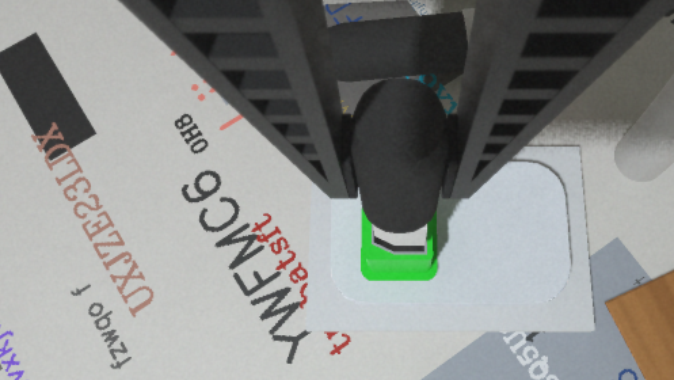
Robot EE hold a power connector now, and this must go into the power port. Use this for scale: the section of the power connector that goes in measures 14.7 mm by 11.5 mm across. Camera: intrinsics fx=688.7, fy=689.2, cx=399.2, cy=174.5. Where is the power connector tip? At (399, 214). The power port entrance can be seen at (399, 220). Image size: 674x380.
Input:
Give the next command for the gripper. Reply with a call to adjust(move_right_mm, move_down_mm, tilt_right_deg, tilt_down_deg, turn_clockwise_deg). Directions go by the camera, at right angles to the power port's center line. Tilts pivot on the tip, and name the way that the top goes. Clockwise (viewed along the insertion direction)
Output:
adjust(-0.1, 0.1, 0, 0, 0)
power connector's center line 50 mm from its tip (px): (399, 137)
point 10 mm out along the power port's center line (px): (399, 209)
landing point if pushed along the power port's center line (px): (399, 220)
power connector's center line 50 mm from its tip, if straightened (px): (399, 138)
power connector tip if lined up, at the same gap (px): (399, 215)
